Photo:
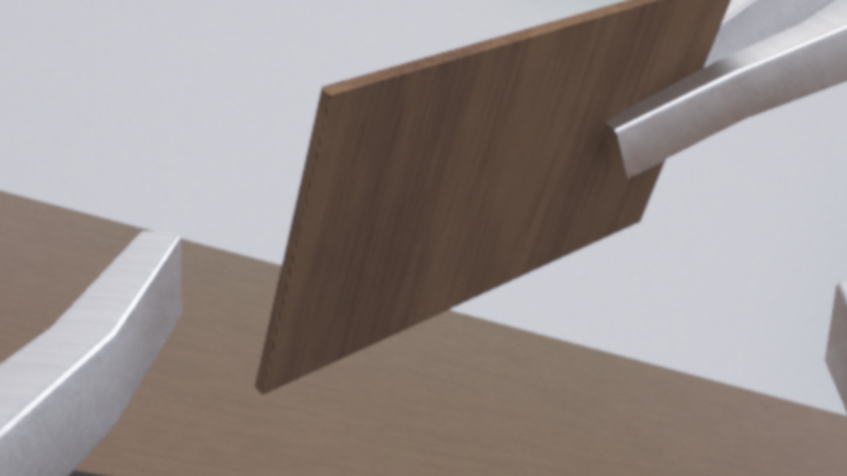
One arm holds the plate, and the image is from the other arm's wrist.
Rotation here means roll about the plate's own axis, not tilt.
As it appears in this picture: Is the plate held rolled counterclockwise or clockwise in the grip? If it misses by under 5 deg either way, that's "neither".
clockwise
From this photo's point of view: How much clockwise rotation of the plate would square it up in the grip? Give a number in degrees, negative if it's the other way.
-16
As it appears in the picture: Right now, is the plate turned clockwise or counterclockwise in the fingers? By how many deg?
16 deg clockwise
